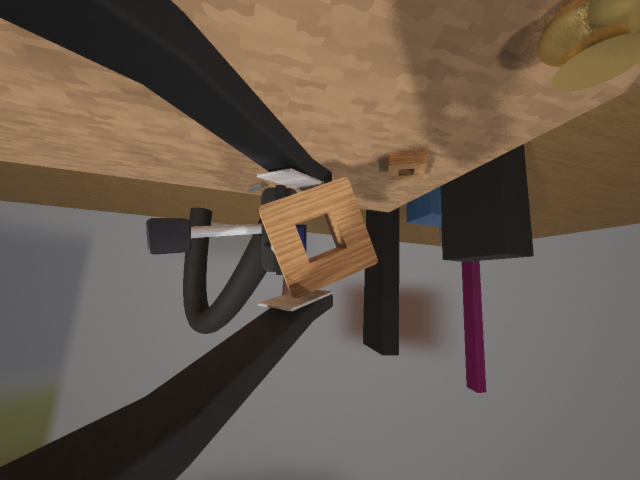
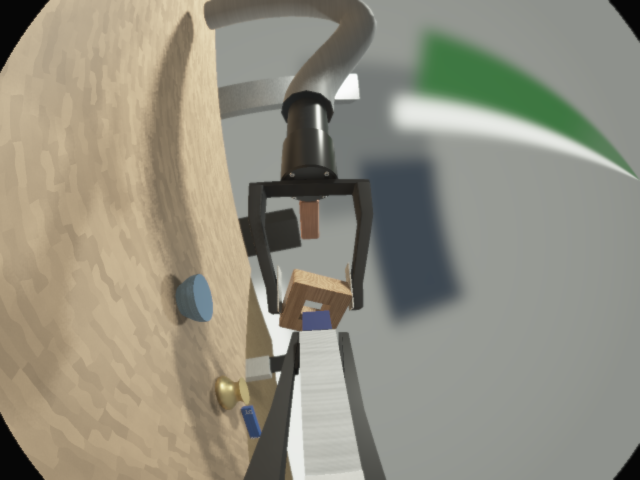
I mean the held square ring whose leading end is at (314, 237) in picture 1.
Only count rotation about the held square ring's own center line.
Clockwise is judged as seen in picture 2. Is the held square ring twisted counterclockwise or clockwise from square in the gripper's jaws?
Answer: clockwise
